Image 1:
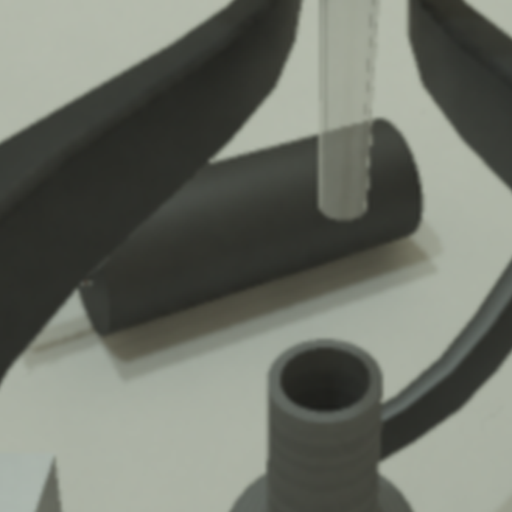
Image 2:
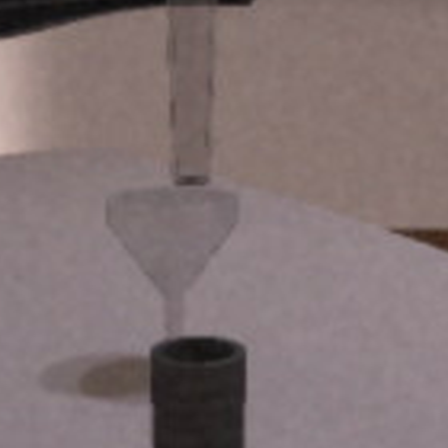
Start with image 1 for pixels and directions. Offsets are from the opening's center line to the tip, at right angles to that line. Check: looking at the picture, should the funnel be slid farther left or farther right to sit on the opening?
Farther left
